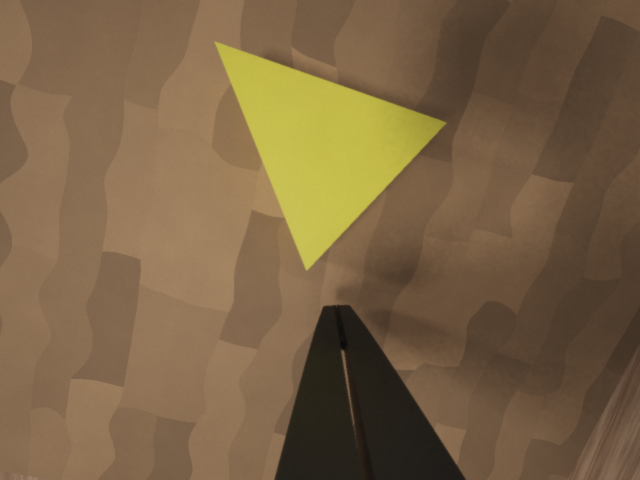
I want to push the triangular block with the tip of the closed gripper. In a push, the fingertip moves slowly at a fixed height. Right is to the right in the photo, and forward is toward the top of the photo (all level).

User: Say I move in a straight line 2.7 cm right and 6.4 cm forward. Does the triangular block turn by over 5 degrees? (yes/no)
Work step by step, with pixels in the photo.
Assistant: The push goes from [336, 308] to [403, 156].
In the photo, it goes mostly up.
The center of mass is at [323, 157].
The push's line passes right of the center of mass.
Pushing up, right of the center of mass, turns it counterclockwise.
Answer: yes
